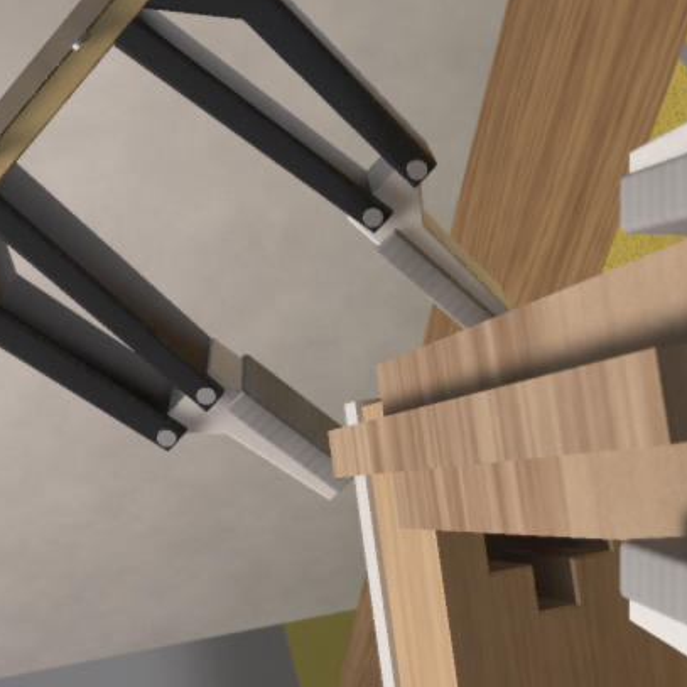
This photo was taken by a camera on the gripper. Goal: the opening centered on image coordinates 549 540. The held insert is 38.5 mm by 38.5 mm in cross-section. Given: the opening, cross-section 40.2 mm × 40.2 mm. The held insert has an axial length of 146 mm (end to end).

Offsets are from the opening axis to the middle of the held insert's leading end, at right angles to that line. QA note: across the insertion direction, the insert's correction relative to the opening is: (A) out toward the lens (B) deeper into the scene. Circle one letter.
B
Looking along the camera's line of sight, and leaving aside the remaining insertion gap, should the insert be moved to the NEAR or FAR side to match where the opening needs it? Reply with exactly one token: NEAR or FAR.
FAR
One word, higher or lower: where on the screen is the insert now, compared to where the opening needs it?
higher
